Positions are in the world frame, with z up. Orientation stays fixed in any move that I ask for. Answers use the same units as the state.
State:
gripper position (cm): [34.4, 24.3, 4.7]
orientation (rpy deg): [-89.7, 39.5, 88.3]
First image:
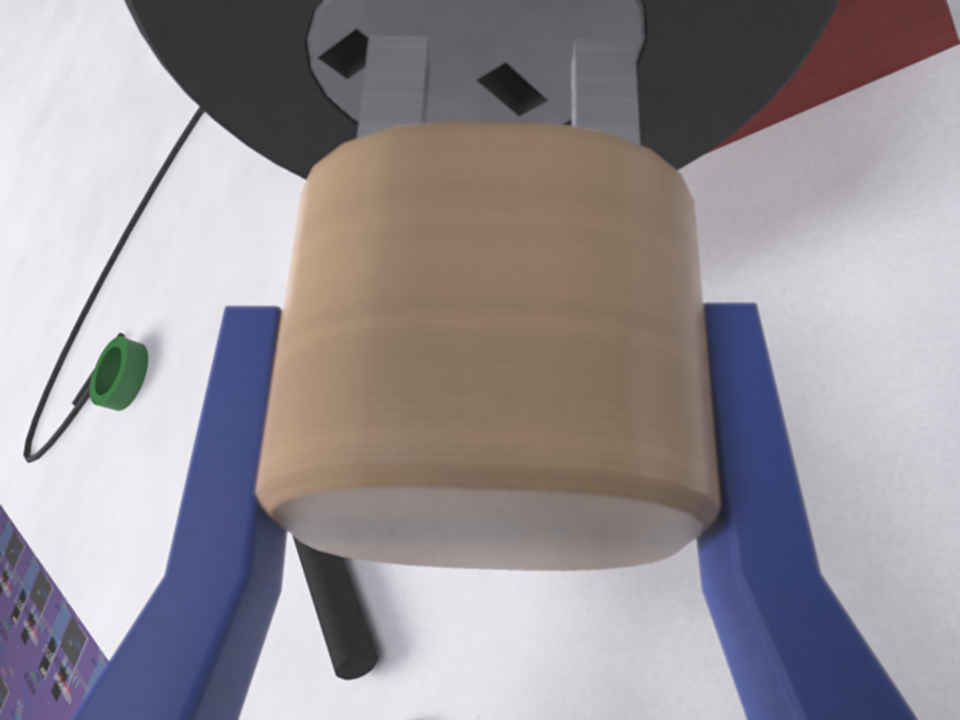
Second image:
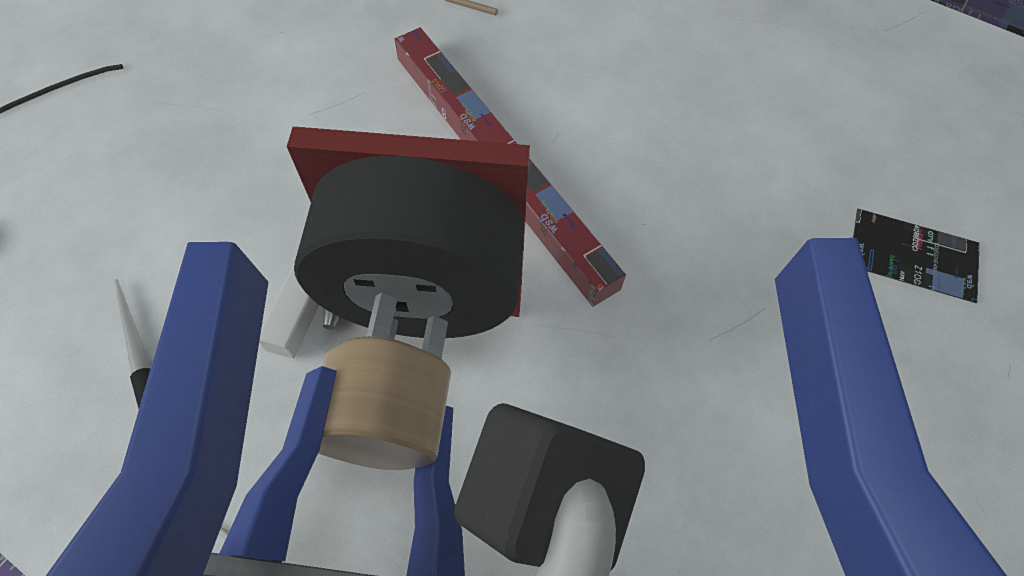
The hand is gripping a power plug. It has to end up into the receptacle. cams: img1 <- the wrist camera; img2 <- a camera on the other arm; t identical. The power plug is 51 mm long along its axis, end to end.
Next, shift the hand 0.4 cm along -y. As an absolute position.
[34.4, 23.9, 4.7]
